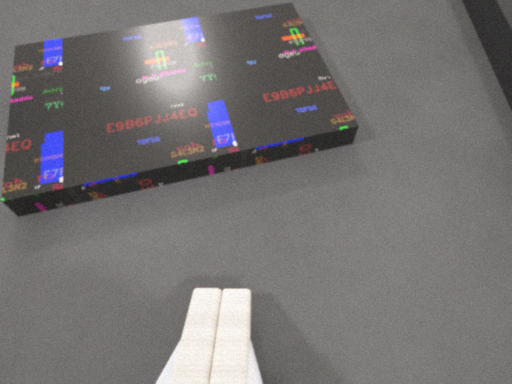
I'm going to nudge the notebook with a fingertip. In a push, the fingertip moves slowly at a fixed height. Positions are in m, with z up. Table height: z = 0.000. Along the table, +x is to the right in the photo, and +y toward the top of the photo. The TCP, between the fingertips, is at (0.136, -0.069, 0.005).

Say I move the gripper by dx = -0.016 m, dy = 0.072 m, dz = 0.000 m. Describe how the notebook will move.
It slides along with almost no turn.

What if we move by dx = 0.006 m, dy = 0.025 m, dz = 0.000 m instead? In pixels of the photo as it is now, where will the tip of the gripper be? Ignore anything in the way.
(243, 228)

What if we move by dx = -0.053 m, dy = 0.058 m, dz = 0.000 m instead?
(93, 151)
